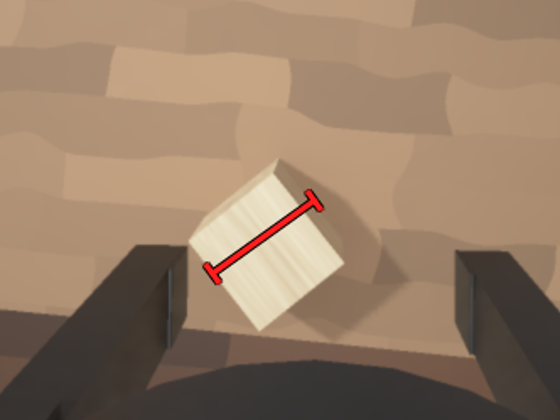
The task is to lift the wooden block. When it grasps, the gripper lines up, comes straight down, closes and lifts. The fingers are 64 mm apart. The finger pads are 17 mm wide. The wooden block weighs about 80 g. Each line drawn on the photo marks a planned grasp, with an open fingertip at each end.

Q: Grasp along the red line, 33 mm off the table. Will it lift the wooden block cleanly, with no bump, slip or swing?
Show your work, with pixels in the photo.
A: Open fingertips: [212, 273] and [314, 200]
Way in: clear.
The fingers overlap it by 11 mm from their tips.
Width at the pads: 54 mm
Once gripped, the pads press on it head-on.
Weight: about 80 g
Center of mass: [269, 239], 5 mm horizontally from the middle of where it's gripped
The pads can hold that.
Answer: Yes
